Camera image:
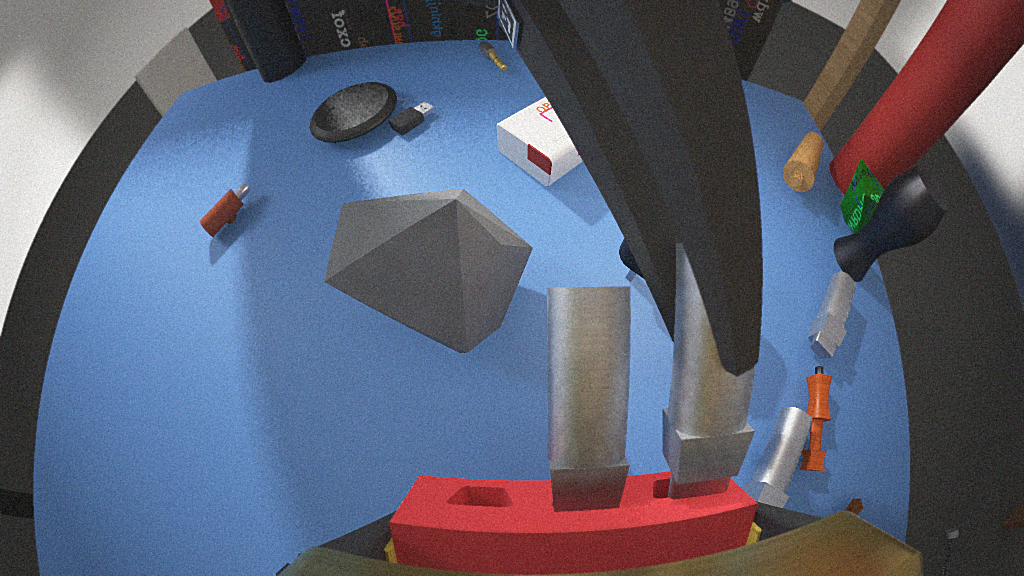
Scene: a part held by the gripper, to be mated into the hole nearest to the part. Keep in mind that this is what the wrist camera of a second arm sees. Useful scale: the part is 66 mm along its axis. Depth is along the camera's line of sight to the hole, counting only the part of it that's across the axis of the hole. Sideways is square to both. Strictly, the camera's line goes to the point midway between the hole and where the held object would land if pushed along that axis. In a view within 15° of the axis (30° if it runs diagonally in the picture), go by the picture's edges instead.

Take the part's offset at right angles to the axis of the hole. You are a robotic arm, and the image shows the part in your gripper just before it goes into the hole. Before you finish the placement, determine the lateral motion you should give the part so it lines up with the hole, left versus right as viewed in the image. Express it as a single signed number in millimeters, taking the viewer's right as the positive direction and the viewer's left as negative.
-5 mm
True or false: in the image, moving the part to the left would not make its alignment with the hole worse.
True
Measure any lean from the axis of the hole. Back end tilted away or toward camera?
toward
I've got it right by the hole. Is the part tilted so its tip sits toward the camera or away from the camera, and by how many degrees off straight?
Tip away from the camera, 6°
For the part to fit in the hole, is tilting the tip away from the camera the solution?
No
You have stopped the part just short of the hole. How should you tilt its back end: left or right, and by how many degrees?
Left, 2°
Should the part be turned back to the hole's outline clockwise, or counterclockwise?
counterclockwise
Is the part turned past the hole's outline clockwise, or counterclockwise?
clockwise
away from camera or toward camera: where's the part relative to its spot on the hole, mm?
toward camera, 4 mm
